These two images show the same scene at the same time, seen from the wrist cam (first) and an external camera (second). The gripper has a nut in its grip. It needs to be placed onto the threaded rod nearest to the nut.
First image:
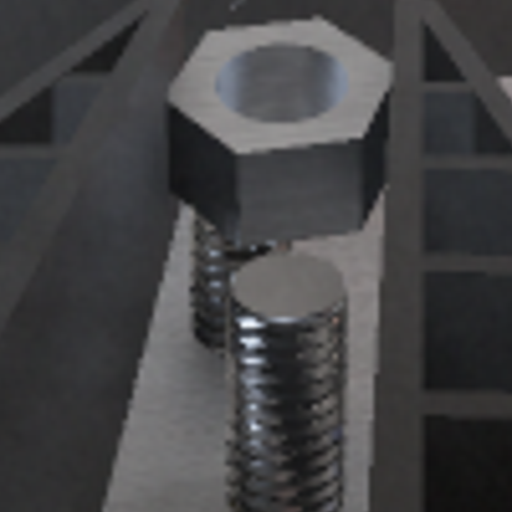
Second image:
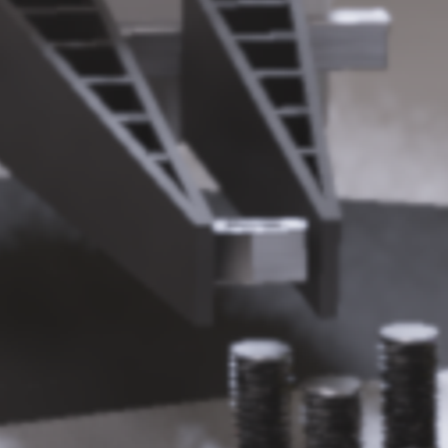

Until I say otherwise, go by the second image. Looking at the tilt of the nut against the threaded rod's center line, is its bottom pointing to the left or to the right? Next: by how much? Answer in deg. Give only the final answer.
right, 1.2 deg

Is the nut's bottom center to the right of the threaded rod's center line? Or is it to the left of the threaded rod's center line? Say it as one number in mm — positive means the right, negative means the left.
-0.4

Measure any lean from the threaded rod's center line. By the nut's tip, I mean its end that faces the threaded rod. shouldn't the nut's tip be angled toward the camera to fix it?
no

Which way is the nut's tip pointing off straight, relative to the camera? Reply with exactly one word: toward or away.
toward

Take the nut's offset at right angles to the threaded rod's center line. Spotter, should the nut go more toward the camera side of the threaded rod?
Yes

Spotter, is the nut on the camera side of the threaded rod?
No
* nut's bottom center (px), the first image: (283, 176)
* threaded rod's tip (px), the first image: (287, 284)
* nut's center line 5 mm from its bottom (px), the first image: (282, 121)
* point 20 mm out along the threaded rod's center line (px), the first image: (288, 53)
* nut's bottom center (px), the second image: (257, 277)
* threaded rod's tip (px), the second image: (261, 349)
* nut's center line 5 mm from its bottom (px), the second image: (256, 246)
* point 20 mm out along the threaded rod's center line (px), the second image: (259, 227)
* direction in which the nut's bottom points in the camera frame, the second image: [0.04, 1.00, -0.02]
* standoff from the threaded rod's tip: 11.1 mm
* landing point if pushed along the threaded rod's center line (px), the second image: (258, 345)
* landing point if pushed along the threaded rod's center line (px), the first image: (282, 304)
